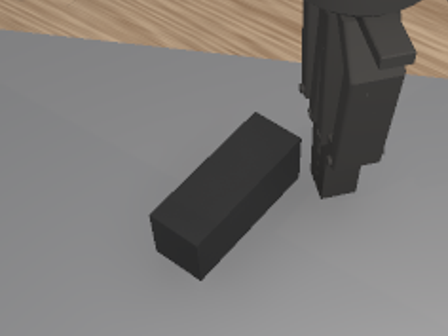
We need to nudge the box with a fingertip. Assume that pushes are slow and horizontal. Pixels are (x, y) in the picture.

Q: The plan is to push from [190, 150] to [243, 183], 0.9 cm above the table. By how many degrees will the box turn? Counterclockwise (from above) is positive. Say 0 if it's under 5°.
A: -32
